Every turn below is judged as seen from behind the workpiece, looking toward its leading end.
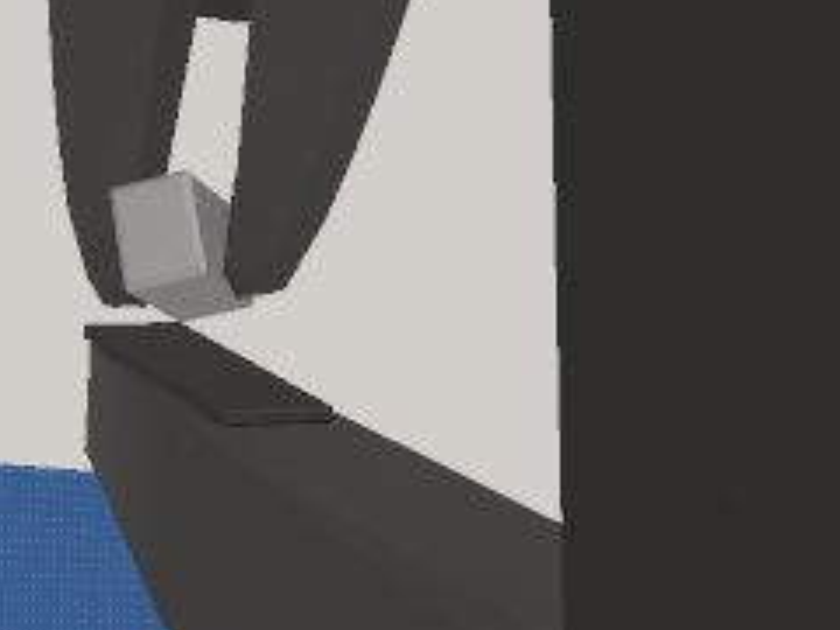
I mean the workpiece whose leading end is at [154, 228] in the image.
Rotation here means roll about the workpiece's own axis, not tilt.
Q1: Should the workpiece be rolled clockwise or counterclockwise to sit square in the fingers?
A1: counterclockwise
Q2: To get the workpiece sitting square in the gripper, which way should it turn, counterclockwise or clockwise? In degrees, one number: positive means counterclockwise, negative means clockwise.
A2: 8
